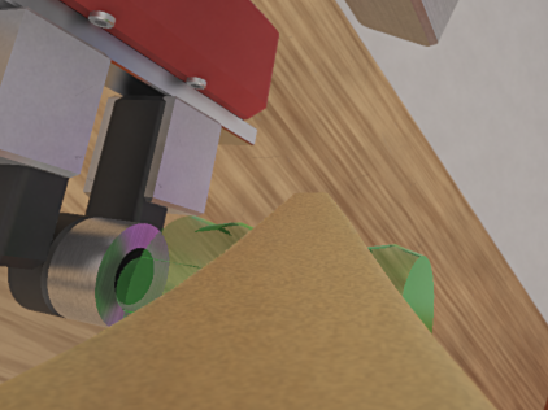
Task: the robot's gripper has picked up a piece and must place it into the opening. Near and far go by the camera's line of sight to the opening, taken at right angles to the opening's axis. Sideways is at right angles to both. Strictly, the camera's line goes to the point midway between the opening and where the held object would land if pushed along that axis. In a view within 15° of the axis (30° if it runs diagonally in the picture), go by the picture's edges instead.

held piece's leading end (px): (135, 284)
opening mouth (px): (135, 275)
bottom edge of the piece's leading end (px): (127, 310)
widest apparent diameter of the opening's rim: 59 px
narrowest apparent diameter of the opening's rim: 37 px
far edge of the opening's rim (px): (152, 279)
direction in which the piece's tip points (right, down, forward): [-0.93, -0.06, 0.37]
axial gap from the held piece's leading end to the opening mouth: 2.3 mm
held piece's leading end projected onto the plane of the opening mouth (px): (125, 282)

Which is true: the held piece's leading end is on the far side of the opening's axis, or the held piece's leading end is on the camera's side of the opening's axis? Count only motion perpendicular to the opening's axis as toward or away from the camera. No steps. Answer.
camera's side

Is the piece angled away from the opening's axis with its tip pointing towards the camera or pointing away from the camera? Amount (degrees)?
0 degrees
